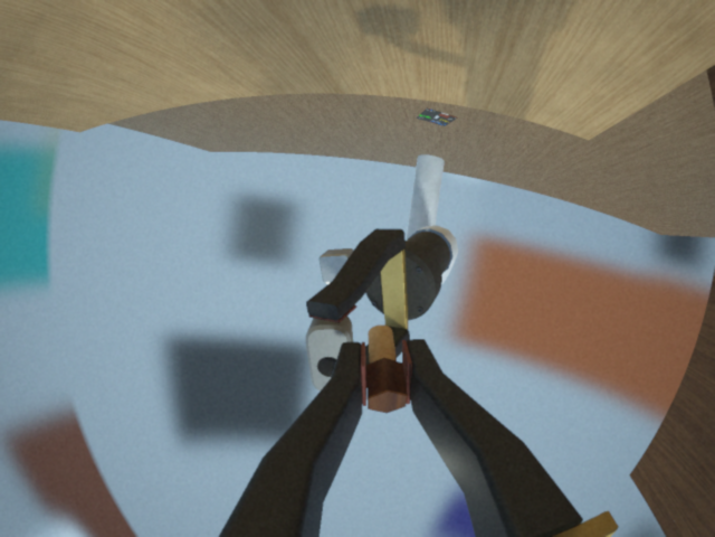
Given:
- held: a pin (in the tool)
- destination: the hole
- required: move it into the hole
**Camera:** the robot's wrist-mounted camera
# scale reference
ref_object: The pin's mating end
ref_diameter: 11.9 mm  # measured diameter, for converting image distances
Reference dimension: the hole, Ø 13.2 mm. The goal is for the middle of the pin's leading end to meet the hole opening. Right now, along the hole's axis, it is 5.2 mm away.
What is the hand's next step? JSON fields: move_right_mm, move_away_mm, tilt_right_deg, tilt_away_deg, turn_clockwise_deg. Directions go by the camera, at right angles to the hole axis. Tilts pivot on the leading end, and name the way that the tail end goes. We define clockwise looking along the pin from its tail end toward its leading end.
{"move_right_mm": -24.3, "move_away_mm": 24.9, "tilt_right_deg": -4, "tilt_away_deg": -19, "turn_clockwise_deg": 0}
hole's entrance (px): (329, 367)
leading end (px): (380, 333)
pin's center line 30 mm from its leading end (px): (385, 384)
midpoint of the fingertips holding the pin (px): (383, 360)
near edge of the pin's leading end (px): (381, 324)
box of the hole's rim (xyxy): [316, 356, 341, 377]
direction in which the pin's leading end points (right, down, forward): [-0.02, -0.54, 0.84]
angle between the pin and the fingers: 19°
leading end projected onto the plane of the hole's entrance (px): (379, 329)
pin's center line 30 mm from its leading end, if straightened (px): (383, 367)
